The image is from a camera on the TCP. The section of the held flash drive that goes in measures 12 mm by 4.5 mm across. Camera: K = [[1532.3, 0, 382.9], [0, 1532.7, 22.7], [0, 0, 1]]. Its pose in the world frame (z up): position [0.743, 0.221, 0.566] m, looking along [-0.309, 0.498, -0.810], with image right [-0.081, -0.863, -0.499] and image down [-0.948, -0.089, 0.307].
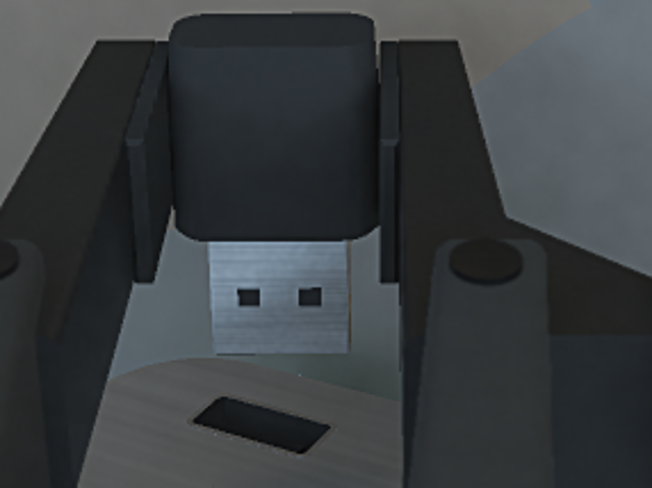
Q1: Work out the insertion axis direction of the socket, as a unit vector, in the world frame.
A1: [-1.00, 0.02, 0.00]

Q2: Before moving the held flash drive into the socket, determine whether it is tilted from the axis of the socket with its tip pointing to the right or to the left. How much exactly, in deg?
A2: left, 3°

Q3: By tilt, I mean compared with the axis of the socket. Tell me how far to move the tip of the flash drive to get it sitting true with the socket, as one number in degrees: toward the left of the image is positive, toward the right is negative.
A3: -3°

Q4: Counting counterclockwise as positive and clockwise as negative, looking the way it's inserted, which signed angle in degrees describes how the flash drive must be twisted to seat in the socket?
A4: -30°

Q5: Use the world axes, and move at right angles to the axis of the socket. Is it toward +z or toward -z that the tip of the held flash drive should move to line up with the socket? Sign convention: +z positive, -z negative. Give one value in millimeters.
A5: +1.2

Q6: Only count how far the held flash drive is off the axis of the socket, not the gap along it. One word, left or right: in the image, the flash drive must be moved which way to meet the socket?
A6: left

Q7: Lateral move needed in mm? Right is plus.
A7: -2.7 mm

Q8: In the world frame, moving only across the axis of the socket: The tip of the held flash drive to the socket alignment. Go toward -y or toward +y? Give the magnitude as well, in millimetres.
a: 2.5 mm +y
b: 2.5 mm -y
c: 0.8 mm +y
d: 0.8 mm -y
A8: a

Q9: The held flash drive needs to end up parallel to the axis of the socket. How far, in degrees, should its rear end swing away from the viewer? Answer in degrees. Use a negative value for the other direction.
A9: +1

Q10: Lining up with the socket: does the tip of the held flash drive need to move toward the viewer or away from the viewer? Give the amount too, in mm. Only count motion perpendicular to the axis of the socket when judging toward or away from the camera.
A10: away, 0.6 mm
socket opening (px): (260, 424)
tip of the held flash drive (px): (283, 341)
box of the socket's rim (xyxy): [189, 395, 332, 455]
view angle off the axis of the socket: 57°
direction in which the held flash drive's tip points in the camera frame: [0.01, 0.95, 0.32]
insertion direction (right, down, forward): [0.07, 0.95, 0.32]
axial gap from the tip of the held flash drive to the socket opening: 8.5 mm
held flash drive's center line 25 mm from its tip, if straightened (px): (257, 79)
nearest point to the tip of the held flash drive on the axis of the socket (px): (252, 342)
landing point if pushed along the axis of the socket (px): (291, 424)
